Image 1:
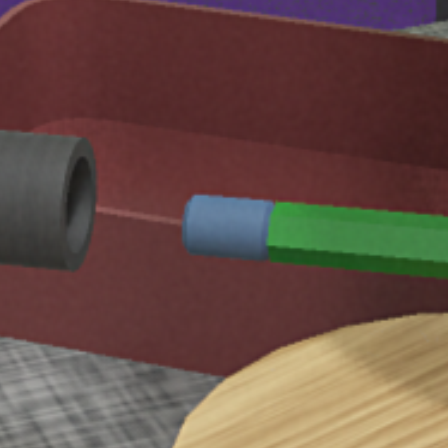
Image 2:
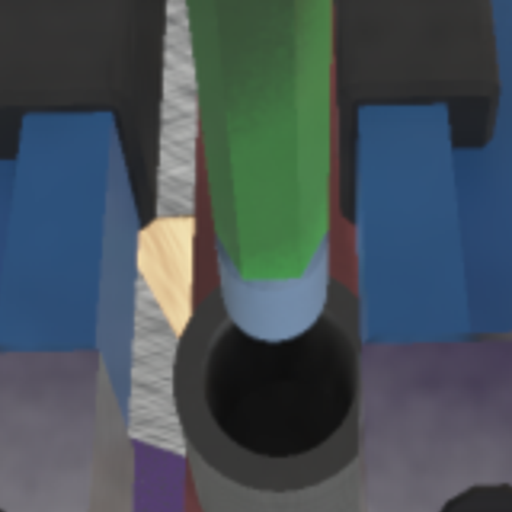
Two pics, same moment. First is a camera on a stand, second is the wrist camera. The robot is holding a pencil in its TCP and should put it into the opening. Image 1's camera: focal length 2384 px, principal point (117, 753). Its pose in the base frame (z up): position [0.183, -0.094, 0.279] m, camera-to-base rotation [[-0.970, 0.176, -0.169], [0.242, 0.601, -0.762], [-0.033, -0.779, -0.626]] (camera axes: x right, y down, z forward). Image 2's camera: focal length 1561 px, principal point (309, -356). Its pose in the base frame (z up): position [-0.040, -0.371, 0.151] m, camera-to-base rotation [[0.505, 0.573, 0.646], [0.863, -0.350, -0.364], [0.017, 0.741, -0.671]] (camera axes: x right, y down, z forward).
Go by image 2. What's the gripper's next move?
It's lined up and straight, so slide it straight in.
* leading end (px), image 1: (188, 224)
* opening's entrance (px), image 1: (79, 204)
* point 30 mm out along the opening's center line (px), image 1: (251, 221)
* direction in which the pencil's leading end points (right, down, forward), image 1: [-0.96, -0.14, 0.24]
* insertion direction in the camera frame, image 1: [-0.96, -0.14, 0.23]
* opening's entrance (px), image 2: (280, 372)
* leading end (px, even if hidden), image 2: (274, 289)
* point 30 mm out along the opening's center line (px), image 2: (270, 262)
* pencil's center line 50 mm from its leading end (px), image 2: (260, 38)
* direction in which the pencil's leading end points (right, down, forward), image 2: [0.00, 0.66, 0.75]
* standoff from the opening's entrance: 19.0 mm
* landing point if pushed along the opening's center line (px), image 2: (280, 356)
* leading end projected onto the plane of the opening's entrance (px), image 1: (79, 213)
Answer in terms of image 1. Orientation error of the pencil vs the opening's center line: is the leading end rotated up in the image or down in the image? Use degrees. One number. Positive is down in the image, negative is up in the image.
0.2
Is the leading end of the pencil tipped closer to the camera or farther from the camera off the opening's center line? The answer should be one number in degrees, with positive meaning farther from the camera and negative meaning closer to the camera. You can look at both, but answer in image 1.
0.9
